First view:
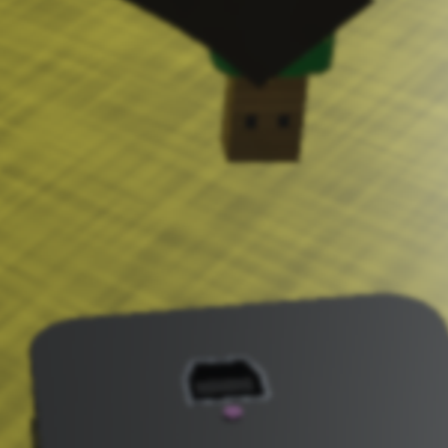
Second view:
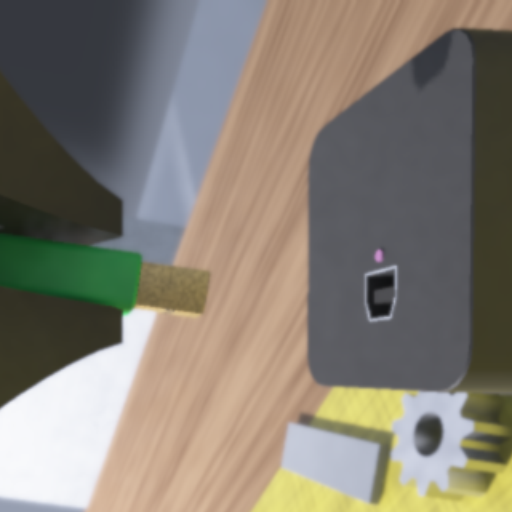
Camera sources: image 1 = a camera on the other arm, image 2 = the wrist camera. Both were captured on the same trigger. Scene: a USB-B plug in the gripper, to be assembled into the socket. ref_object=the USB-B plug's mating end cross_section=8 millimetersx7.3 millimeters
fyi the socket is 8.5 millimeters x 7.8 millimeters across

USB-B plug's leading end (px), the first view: (256, 145)
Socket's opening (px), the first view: (224, 380)
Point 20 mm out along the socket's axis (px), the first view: (216, 226)
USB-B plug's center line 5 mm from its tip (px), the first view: (260, 107)
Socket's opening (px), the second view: (380, 294)
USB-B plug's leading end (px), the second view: (203, 295)
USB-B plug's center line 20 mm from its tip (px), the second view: (90, 279)
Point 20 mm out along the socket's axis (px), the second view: (267, 293)
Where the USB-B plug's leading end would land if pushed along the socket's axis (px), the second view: (364, 297)
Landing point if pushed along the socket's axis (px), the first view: (266, 377)

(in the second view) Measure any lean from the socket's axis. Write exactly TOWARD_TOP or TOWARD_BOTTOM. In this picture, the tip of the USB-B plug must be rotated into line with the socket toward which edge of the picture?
TOWARD_TOP

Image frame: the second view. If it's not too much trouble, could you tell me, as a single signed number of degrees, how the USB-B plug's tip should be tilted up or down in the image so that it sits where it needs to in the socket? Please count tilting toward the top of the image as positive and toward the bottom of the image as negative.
+7°

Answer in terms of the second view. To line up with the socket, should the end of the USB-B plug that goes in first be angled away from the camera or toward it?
away

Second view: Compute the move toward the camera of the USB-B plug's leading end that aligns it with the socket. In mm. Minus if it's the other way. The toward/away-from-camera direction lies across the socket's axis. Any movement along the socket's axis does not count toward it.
5

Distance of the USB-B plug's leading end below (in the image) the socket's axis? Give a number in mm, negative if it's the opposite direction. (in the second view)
0

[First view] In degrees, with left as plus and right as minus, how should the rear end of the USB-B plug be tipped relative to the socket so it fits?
+7°

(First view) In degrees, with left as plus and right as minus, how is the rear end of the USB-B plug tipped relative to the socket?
-7°
